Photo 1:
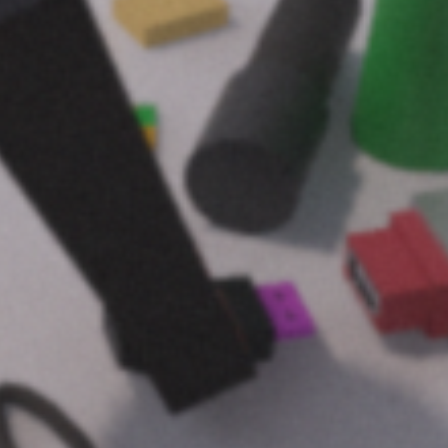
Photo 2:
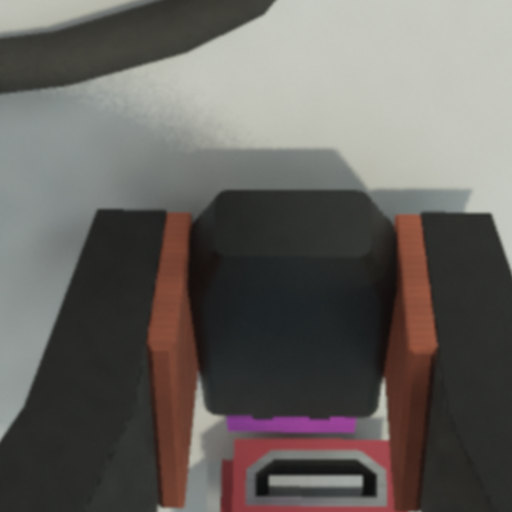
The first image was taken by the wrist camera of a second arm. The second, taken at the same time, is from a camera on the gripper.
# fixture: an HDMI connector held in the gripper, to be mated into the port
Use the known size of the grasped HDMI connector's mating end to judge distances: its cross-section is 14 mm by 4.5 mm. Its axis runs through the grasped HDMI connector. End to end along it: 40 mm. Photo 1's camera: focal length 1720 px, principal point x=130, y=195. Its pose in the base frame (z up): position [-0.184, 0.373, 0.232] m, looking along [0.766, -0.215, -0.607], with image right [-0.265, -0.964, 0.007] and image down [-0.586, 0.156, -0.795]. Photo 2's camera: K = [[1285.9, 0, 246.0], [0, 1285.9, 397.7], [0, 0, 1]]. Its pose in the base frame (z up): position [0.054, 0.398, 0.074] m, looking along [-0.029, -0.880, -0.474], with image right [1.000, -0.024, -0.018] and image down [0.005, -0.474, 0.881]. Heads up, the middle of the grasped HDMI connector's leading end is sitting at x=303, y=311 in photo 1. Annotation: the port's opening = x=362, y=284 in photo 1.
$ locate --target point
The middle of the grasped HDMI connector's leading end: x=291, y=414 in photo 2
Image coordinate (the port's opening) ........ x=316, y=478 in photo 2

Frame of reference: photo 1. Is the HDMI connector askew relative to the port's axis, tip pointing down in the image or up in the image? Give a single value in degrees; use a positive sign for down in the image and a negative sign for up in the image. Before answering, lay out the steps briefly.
Tip at x=303, y=311
30 mm back along its center line: x=158, y=330
If it were straight, that would be at x=157, y=337
The difference has a component of 6.9 px up in the image
At about 5.18 px/mm, that's 6.9 / 5.18 = 1.3 mm
Its back end leans asin(1.3 / 30) = 2° that way, so its tip points down in the image
Answer: 2
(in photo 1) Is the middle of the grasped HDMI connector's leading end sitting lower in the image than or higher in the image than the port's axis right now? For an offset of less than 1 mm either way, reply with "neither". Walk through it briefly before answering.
Tip at x=303, y=311, port at x=362, y=284
Gap along the axis ≈ 13.4 mm
Pushed straight in, it lands at x=367, y=299
Its miss has a component of 16.4 px down in the image
Scale that way ≈ 5.02 px/mm
Offset = 16.4 / 5.02 = 3.3 mm
Answer: lower
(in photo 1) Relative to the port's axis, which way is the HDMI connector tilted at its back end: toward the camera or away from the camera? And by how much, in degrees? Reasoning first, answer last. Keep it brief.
If it were straight, the HDMI connector would be seen about 73° from end-on
It's seen about 70° from end-on
Its back end leans 73 - 70 = 3° toward the camera, so its tip points away from the camera
Answer: toward, 3°
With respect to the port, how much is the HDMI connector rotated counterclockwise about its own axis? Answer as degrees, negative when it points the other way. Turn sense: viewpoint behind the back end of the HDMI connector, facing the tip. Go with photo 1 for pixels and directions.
-1
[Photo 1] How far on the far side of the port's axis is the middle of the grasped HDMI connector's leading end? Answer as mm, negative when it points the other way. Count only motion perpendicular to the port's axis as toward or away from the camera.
-1.1
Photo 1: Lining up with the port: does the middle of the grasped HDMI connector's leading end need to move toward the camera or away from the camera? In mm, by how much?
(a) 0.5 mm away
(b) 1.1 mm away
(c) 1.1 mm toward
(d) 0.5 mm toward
b
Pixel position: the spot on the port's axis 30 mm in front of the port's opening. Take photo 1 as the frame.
x=219, y=309
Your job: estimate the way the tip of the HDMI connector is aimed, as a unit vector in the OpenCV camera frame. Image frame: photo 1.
[0.96, -0.11, 0.26]
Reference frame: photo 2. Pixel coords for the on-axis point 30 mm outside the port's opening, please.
x=323, y=351
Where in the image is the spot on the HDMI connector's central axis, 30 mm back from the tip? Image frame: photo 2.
x=292, y=279
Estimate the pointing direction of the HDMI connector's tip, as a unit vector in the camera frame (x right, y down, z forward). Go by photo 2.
[0.03, 0.42, 0.91]
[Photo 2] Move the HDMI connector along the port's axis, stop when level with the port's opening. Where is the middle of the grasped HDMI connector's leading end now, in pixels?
x=290, y=465
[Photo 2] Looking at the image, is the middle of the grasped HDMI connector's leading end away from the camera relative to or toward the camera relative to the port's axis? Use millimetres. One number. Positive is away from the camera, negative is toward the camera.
1.5
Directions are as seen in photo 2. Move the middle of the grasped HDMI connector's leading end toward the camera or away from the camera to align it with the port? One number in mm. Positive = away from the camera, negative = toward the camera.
-1.5
